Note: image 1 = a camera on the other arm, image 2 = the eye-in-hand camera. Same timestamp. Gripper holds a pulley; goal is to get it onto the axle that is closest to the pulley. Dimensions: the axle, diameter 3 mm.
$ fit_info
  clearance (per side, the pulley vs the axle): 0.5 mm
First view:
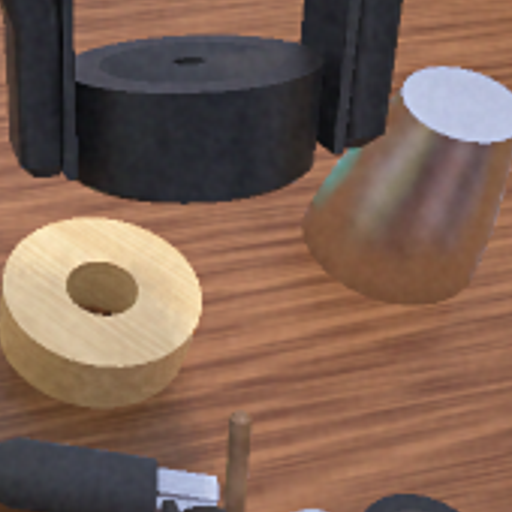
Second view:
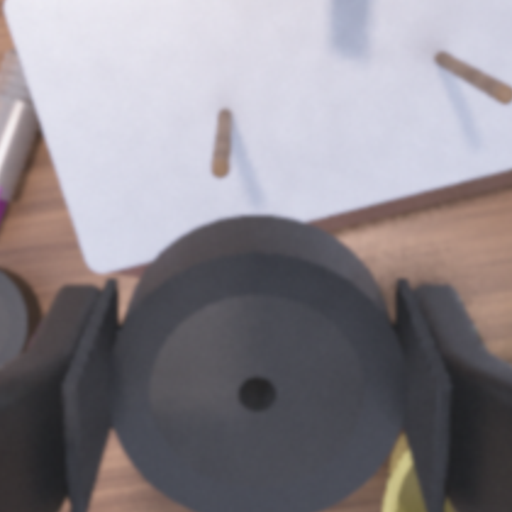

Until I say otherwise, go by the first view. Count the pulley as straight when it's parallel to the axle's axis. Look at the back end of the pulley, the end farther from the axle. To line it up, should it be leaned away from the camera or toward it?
Toward it
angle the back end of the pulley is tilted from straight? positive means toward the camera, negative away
-2°
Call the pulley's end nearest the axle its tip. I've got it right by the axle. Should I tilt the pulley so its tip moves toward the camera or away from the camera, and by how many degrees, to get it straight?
Tip away from the camera, 2°
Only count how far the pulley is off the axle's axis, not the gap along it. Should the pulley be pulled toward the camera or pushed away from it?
pulled
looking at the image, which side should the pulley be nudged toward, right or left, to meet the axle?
right
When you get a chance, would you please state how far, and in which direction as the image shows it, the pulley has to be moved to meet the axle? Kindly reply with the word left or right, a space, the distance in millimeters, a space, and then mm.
right 9 mm
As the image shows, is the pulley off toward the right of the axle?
No
